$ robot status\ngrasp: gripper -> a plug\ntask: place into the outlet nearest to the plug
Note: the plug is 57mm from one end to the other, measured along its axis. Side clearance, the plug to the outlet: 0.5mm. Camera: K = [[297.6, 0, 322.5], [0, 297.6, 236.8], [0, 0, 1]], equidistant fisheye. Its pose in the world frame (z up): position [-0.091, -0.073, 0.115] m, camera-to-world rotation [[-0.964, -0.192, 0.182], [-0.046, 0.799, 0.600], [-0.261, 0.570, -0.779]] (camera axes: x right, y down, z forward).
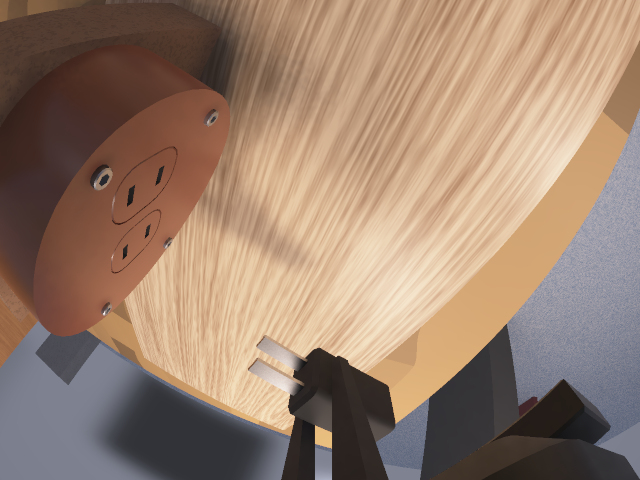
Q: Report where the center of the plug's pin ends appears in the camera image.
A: (256, 351)

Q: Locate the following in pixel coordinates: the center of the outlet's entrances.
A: (136, 241)

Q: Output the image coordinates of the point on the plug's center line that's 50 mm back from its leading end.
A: (367, 410)

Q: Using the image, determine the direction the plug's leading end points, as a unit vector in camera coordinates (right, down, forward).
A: [-0.80, -0.58, -0.15]

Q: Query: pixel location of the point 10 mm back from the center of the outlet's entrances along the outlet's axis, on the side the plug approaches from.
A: (157, 258)

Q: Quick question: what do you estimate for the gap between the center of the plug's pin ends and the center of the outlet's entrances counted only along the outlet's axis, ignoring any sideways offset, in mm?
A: 56.5 mm

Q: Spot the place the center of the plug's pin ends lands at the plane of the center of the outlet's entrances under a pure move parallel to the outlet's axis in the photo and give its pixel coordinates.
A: (123, 255)

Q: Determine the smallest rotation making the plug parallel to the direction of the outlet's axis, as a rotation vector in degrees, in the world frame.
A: [0, 0, 0]

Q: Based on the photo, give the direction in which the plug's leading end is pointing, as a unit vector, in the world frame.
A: [0.86, -0.52, 0.00]

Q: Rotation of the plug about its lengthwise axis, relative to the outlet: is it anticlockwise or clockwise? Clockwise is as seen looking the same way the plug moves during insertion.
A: Clockwise

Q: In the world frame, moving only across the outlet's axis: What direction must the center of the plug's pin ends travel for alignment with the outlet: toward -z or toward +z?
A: -z

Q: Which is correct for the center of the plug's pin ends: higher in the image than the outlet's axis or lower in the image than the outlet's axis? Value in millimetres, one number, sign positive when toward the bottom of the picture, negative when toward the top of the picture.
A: 6.8

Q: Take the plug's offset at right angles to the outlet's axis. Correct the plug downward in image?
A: No
